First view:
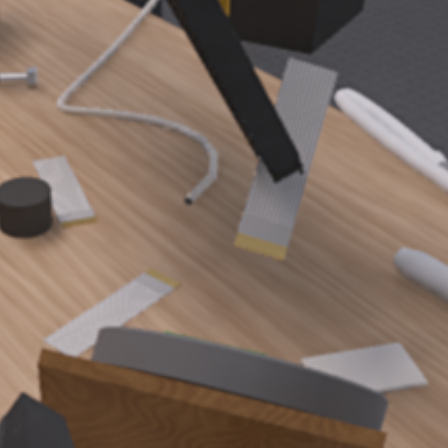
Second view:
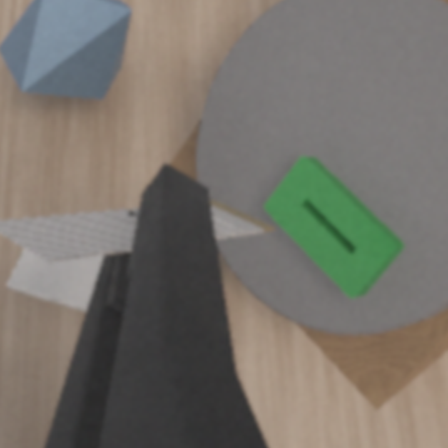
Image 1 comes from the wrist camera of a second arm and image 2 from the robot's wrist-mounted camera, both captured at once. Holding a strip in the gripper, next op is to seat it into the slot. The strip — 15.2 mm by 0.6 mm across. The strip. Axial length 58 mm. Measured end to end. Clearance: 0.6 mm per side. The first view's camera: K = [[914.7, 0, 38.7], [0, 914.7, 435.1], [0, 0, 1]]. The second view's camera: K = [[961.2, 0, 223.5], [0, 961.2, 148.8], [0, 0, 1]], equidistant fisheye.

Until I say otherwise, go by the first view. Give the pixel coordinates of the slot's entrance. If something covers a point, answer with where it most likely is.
(218, 346)

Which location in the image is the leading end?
(258, 252)

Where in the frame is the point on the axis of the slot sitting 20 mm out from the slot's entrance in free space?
(236, 280)

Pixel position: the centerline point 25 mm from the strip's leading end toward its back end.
(282, 172)

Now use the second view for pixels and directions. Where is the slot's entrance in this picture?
(327, 226)

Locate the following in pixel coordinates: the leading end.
(244, 215)

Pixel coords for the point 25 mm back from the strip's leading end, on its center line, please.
(161, 225)

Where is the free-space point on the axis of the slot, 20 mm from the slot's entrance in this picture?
(281, 228)

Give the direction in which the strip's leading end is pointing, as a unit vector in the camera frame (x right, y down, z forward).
[0.60, -0.01, 0.80]

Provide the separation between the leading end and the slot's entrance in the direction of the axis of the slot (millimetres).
29.1

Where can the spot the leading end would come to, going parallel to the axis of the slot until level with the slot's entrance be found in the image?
(315, 213)

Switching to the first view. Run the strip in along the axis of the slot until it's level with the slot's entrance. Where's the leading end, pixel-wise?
(232, 349)

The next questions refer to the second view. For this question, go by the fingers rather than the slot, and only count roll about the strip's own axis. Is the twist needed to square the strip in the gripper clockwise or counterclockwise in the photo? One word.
clockwise

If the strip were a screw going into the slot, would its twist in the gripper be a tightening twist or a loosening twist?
It would be a loosening twist of 21 degrees.

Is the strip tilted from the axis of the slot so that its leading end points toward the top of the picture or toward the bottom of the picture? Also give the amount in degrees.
3° up

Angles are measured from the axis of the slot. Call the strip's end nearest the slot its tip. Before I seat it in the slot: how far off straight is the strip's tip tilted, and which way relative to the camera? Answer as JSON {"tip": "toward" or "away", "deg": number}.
{"tip": "toward", "deg": 3}

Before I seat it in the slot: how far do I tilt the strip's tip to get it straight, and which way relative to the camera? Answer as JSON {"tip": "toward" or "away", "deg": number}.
{"tip": "away", "deg": 3}

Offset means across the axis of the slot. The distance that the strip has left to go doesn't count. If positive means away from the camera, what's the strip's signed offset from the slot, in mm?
+3.0 mm

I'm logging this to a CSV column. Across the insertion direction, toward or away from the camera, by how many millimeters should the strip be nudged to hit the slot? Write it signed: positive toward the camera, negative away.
3.0

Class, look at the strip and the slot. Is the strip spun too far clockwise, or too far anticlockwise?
anticlockwise

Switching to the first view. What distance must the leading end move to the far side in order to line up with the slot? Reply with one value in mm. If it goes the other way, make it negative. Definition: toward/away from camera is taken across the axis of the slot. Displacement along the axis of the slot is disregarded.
0.7
